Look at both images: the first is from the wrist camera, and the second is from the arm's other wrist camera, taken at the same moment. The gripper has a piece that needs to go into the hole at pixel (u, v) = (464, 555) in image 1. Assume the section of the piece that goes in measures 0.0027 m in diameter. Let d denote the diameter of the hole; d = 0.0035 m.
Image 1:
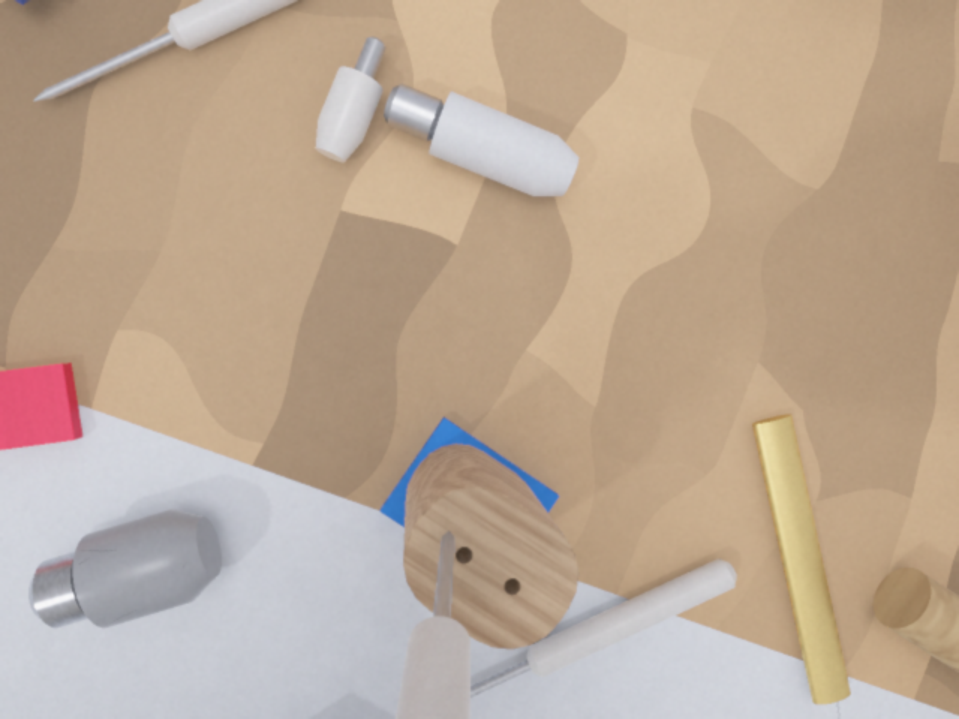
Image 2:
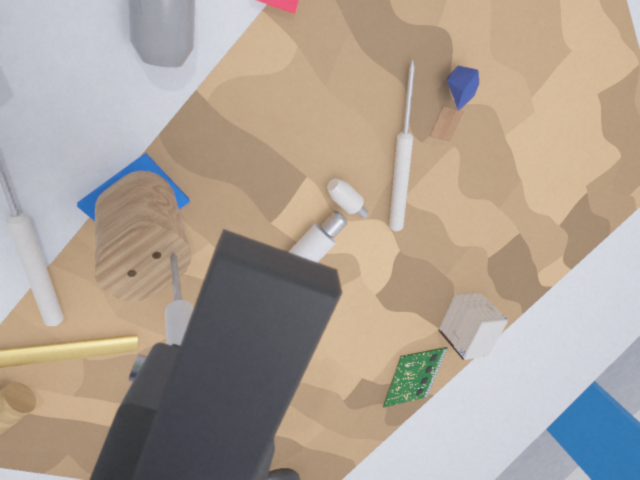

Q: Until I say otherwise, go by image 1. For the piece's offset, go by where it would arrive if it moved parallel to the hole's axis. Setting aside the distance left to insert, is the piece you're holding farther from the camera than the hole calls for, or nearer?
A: Nearer
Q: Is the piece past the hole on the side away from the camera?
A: No
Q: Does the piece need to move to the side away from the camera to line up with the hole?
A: Yes
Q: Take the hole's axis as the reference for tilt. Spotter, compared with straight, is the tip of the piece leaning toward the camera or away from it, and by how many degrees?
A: Toward the camera, 5°
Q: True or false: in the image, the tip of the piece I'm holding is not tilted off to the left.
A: True
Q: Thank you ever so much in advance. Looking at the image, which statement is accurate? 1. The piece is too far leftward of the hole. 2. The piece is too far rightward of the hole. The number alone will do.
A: 1
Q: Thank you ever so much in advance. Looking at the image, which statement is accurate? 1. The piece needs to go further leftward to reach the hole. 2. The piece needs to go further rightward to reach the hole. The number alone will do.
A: 2
